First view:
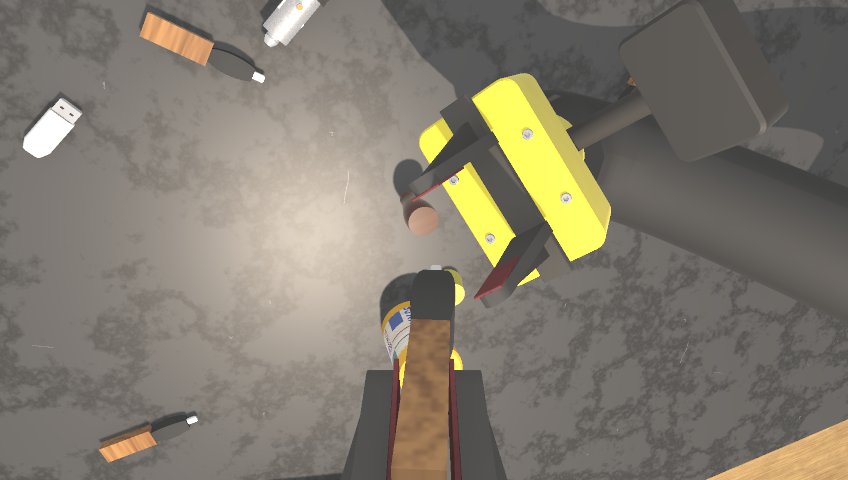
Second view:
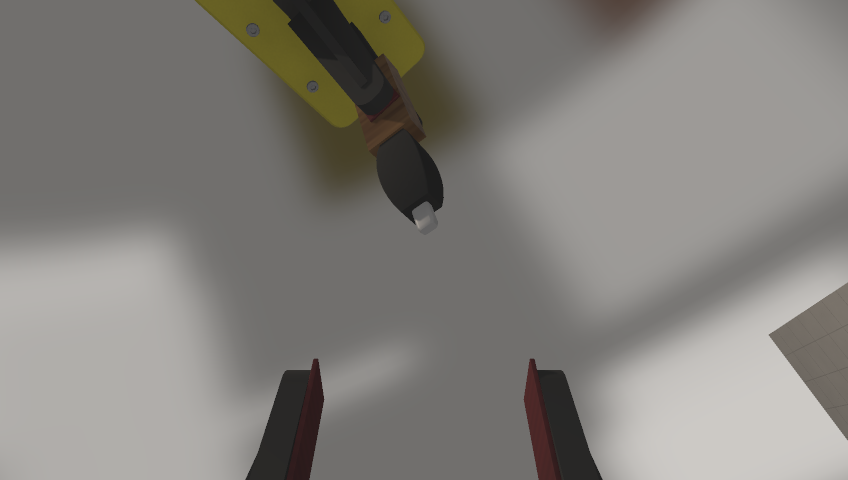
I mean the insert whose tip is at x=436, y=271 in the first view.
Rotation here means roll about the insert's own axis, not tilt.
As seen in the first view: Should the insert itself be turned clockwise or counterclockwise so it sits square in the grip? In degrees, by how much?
0.2° counterclockwise

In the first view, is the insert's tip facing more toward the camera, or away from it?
Away

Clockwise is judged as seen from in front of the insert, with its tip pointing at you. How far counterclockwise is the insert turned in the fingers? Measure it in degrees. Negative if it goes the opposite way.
0.2
